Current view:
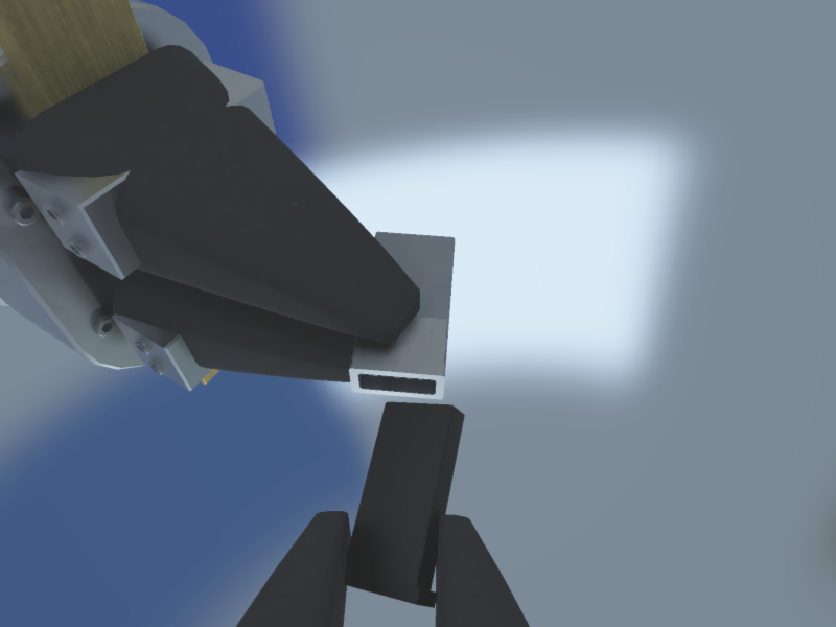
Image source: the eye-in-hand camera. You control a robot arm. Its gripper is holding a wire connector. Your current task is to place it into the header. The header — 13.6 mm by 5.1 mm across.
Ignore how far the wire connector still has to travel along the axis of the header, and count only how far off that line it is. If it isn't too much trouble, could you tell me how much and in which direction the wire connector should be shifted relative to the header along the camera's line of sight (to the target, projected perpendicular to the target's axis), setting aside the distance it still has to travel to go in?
4.4 mm away from the camera
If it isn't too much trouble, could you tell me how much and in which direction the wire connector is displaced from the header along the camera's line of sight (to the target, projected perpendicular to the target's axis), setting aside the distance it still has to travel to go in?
4.4 mm toward the camera
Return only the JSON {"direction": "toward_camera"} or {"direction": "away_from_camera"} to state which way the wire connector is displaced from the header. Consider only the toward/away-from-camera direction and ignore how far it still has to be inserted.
{"direction": "toward_camera"}
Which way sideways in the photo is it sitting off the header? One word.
right
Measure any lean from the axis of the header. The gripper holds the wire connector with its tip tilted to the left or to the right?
The tip is tilted to the right.
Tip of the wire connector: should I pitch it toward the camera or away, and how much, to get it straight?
Away, 14°
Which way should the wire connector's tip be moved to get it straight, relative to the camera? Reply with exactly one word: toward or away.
away
